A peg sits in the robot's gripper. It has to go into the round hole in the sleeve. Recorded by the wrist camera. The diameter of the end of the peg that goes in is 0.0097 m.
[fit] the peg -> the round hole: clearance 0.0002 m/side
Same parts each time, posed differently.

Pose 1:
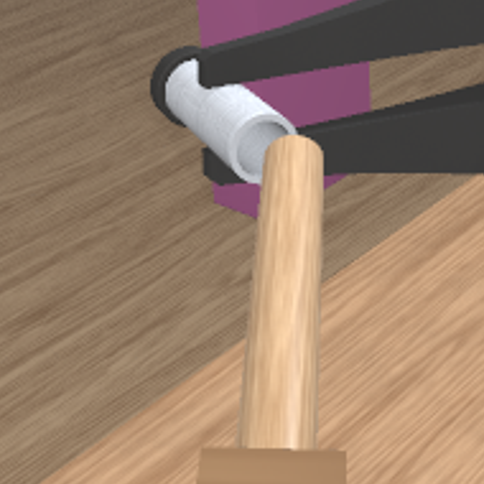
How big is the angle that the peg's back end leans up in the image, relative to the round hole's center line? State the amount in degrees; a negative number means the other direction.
-13
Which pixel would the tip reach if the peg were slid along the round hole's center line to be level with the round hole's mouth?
[267, 138]

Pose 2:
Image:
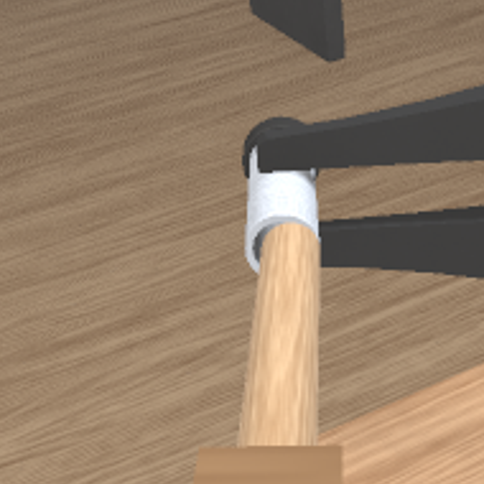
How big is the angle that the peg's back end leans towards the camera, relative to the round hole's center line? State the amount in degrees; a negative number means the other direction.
+2
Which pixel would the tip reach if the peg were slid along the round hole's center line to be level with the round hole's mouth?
[290, 243]

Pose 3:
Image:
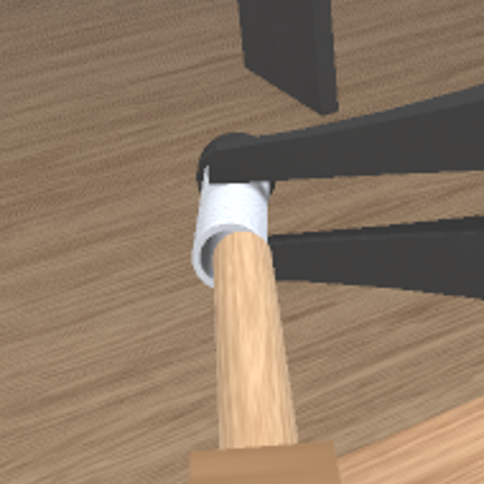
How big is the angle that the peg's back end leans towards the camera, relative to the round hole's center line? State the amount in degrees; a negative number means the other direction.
+1
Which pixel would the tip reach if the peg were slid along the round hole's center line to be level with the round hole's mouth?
[242, 257]

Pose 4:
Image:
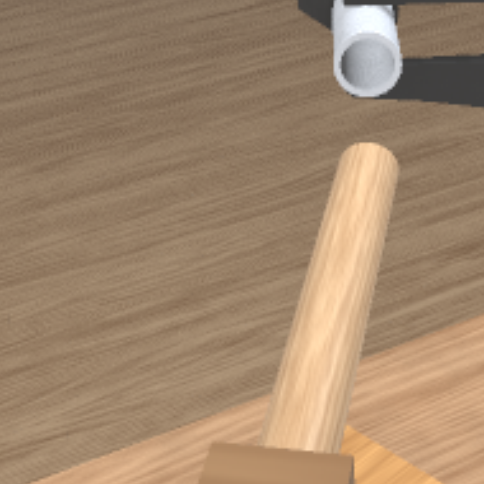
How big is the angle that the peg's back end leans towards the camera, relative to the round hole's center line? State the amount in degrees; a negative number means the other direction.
-10
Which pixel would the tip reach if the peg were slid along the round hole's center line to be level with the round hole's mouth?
[363, 100]

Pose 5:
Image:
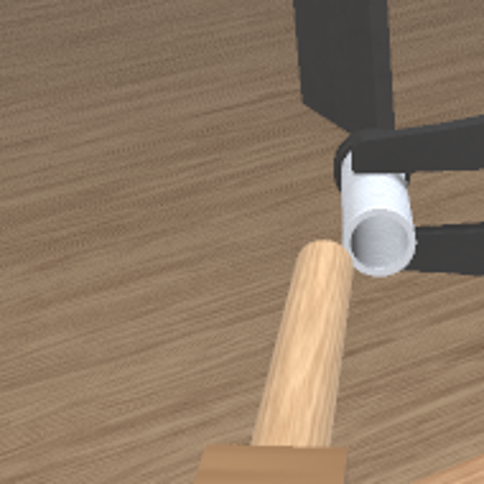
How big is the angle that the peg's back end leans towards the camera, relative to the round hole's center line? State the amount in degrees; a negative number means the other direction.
0
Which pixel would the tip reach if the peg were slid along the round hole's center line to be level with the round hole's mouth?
[324, 251]

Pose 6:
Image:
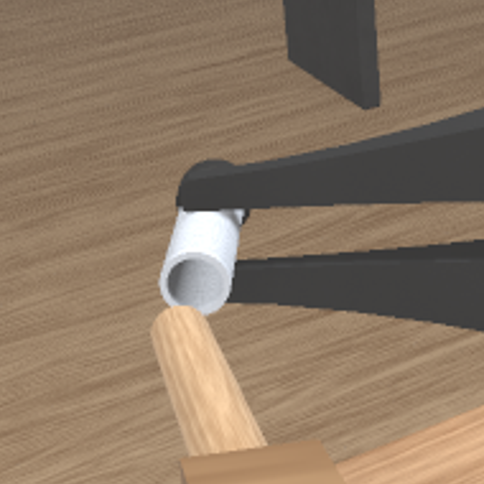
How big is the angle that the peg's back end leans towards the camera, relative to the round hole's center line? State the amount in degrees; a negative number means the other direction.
+14
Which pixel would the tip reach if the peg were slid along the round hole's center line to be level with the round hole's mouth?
[188, 298]

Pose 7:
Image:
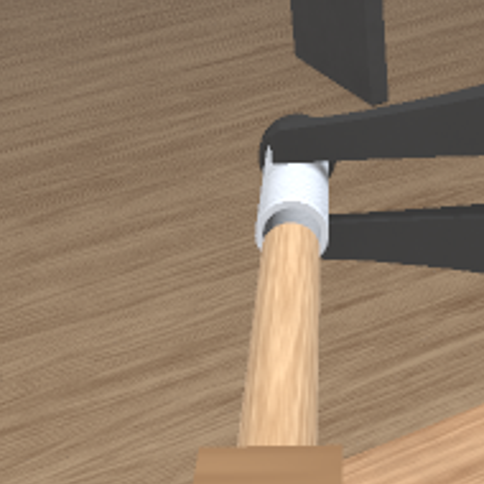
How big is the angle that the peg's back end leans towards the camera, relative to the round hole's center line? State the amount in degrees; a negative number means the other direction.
0
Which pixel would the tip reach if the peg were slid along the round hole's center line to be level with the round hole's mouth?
[291, 234]

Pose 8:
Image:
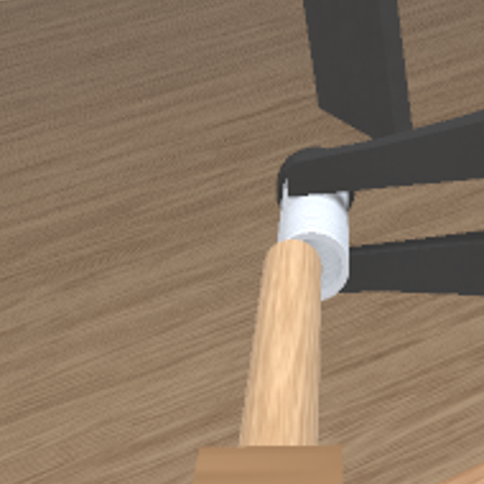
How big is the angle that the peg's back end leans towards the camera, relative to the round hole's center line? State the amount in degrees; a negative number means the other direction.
0
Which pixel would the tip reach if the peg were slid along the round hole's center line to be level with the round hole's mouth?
[292, 266]
